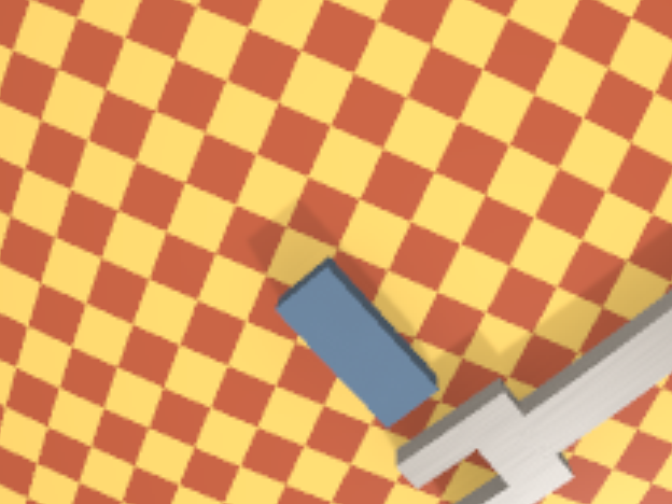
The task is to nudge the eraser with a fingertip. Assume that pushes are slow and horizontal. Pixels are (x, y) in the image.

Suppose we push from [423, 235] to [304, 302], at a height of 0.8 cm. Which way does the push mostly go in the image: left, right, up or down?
left

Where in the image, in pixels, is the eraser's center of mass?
[358, 343]

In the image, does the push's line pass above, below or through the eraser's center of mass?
Above it

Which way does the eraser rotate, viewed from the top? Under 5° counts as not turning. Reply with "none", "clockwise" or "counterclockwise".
counterclockwise
